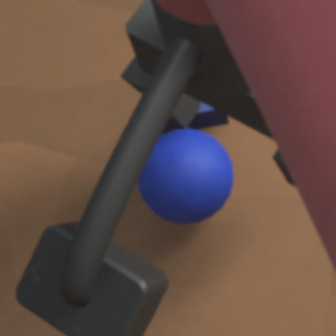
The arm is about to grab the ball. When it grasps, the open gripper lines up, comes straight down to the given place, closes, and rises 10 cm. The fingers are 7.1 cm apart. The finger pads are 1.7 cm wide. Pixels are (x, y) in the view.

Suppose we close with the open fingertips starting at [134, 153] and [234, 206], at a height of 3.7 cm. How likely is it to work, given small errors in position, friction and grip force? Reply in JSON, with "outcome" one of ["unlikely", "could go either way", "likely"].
{"outcome": "likely"}
